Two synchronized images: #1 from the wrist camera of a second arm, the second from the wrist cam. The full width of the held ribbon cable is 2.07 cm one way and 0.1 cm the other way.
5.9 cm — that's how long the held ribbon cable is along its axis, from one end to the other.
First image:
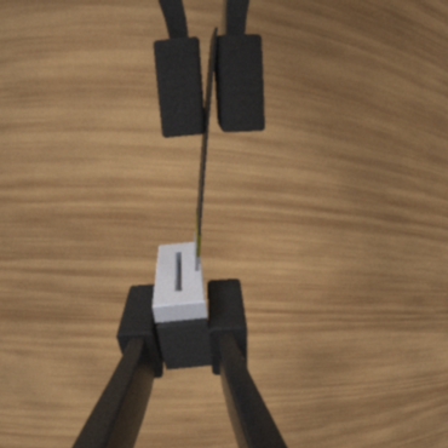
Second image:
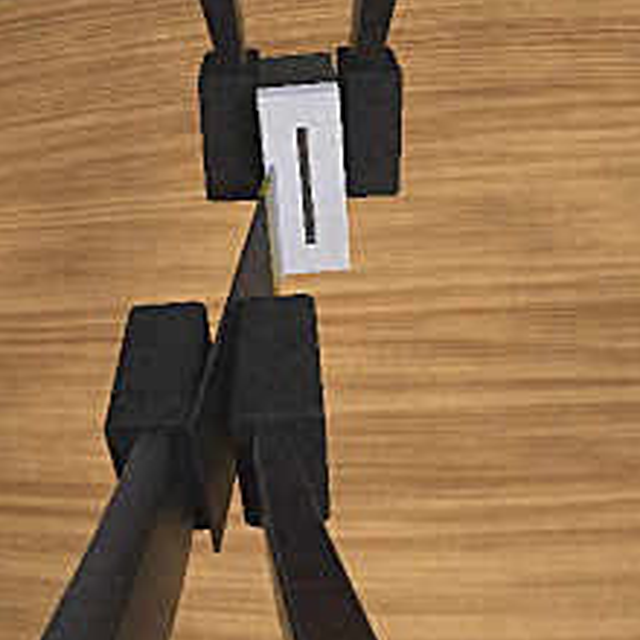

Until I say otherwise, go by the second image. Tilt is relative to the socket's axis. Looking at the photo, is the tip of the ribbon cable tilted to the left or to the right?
To the right.

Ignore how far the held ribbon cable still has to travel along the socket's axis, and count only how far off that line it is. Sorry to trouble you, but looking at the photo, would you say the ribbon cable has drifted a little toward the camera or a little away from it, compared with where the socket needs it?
away

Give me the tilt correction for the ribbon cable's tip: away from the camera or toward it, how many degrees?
Away from the camera, 2°

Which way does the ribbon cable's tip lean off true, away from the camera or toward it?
Toward

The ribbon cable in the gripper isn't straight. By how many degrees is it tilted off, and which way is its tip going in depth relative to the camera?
2°, tip toward the camera

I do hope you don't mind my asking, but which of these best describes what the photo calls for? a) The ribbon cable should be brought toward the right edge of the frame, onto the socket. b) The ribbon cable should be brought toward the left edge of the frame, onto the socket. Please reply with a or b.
a

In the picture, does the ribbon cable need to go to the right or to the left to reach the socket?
It needs to go to the right.
